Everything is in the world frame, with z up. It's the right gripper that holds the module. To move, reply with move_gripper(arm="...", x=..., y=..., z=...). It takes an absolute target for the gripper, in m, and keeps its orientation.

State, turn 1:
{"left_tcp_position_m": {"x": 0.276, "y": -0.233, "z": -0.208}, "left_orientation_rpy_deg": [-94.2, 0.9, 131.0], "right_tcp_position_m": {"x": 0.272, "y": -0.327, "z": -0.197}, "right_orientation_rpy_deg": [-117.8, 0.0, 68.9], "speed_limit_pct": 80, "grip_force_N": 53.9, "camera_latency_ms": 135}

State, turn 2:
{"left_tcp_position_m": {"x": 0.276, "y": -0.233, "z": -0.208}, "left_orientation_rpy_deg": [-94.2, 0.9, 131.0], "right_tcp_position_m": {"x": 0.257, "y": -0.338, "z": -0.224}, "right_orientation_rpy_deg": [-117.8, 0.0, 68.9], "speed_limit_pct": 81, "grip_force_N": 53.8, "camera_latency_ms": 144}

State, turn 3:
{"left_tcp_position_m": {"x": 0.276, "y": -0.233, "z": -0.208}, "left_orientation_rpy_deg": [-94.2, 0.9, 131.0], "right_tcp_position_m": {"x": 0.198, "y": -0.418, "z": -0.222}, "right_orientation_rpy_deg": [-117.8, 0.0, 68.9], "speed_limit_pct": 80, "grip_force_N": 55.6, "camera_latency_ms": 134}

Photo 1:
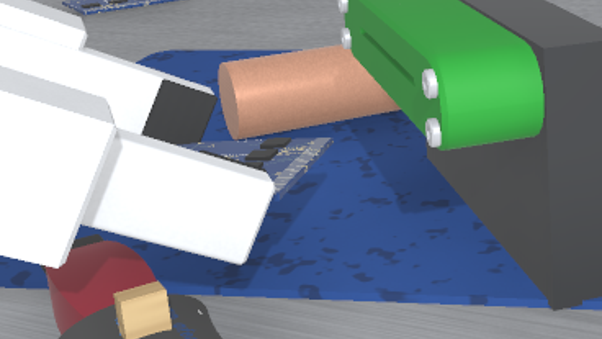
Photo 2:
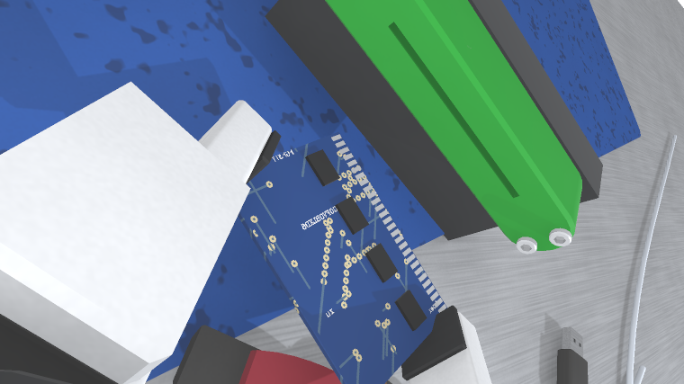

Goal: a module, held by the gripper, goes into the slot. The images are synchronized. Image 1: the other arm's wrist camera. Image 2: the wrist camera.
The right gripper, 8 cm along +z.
move_gripper(arm="right", x=0.198, y=-0.418, z=-0.142)
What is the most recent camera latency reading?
134 ms
